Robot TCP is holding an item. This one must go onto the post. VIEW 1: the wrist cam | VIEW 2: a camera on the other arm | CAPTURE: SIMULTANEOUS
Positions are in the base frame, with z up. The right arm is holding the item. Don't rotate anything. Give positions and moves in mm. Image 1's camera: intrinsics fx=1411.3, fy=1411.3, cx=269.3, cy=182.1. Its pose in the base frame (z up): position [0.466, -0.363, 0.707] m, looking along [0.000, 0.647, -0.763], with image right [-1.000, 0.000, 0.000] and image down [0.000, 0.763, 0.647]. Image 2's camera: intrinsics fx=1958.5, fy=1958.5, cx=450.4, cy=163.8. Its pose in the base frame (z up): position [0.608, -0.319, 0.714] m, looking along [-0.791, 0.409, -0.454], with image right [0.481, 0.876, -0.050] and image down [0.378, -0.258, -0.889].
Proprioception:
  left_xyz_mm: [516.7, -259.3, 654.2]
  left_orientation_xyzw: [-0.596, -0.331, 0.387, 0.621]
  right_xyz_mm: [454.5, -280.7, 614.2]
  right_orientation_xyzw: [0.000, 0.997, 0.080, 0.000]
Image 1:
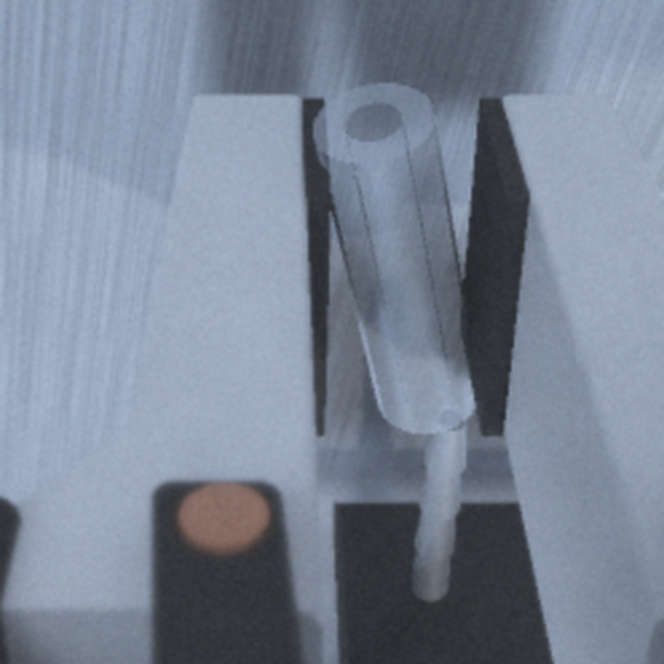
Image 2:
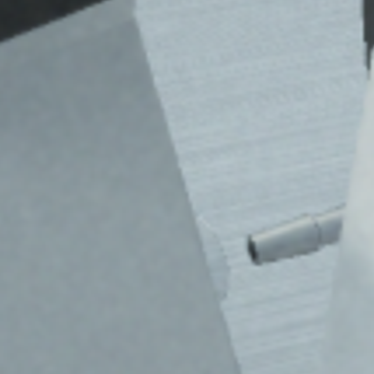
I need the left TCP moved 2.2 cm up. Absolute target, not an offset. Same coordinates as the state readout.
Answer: [516.7, -259.3, 676.2]
